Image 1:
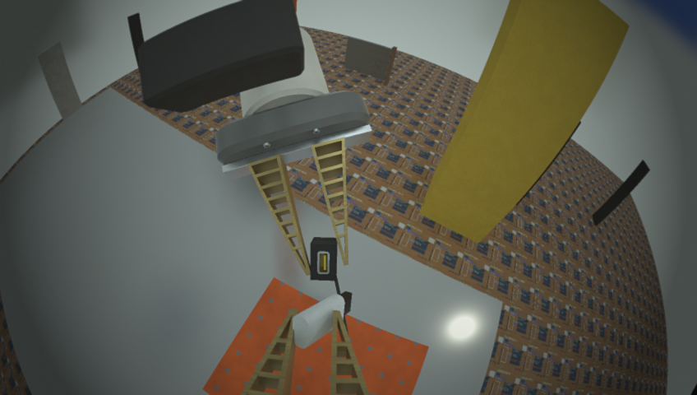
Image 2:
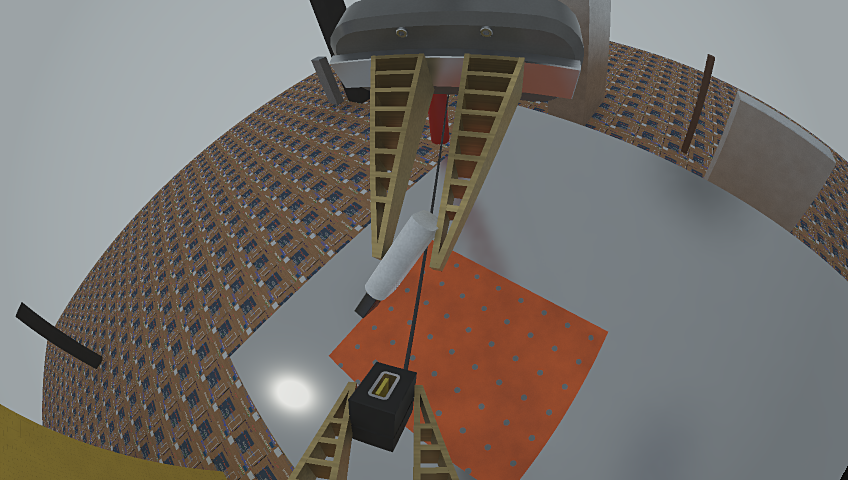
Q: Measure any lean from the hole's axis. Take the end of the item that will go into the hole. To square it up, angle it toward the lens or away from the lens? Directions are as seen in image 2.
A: Toward the lens

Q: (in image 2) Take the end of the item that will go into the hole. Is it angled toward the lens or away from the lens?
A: Away from the lens

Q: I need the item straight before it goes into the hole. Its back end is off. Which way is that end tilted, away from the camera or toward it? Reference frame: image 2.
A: Toward the camera.

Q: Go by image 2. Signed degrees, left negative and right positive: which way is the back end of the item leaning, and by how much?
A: +26°

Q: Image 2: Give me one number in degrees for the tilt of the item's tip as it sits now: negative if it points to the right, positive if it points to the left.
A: +26°

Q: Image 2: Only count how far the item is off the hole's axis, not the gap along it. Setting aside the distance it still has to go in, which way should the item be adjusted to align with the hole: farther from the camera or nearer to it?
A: Nearer

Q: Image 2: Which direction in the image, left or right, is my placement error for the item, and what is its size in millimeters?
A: Left, 8 mm

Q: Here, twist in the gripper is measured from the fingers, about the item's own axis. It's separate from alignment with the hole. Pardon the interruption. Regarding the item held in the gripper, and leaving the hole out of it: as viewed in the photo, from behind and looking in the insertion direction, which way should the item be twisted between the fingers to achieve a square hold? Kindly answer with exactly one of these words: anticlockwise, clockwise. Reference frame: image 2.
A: anticlockwise
